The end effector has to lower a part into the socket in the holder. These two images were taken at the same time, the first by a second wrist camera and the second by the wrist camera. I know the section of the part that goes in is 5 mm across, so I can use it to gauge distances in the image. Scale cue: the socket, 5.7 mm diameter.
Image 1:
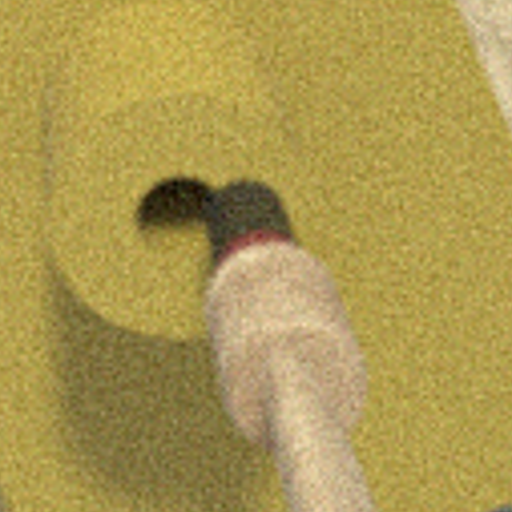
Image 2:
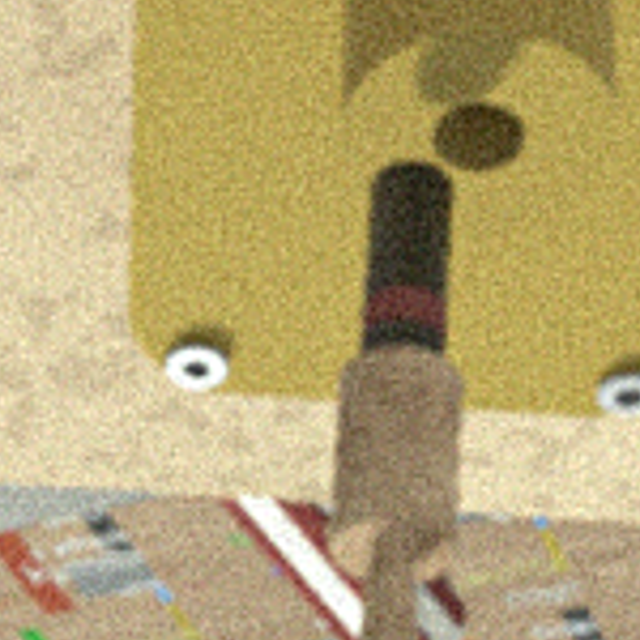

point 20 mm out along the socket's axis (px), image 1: (210, 378)
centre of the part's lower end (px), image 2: (412, 185)
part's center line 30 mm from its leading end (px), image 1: (310, 436)
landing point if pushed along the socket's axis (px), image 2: (412, 137)
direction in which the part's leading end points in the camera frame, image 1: [0.02, -0.19, 0.98]
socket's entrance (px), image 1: (180, 217)
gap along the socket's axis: 3.9 mm
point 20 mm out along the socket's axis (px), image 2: (483, 399)
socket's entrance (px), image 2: (478, 137)
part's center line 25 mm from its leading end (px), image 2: (391, 549)
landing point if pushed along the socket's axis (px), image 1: (237, 189)
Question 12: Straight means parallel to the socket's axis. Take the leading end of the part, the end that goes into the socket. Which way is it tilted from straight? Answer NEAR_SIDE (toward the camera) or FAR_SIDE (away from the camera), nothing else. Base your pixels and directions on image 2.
NEAR_SIDE
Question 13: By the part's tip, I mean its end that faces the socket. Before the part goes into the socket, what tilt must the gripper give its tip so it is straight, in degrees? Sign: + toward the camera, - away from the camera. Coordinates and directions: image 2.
-4.5°
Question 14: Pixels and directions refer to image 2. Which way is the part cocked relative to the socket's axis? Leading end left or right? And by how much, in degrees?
right, 2.5°
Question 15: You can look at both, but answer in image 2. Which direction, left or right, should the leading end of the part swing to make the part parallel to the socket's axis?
left
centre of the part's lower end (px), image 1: (244, 216)
